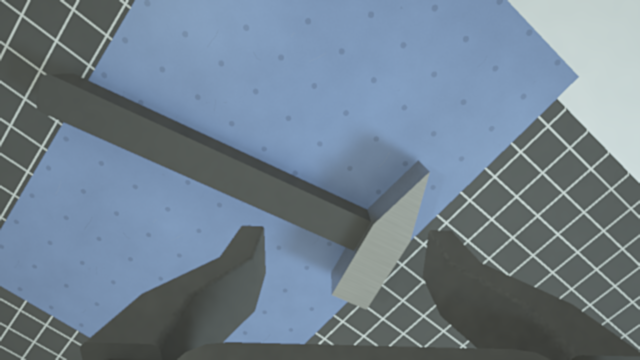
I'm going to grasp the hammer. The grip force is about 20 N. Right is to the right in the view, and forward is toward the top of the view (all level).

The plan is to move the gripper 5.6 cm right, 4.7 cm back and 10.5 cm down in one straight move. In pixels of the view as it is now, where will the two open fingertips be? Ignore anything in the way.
[368, 234] and [456, 236]

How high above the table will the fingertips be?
1.6 cm

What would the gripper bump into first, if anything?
The hammer

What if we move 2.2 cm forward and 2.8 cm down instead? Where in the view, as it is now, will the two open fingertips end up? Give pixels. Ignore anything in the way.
[272, 177] and [413, 180]

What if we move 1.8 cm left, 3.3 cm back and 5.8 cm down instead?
[253, 250] and [362, 252]

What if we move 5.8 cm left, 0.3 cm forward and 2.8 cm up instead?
[70, 287] and [268, 292]

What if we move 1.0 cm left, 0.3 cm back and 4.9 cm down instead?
[261, 209] and [380, 212]
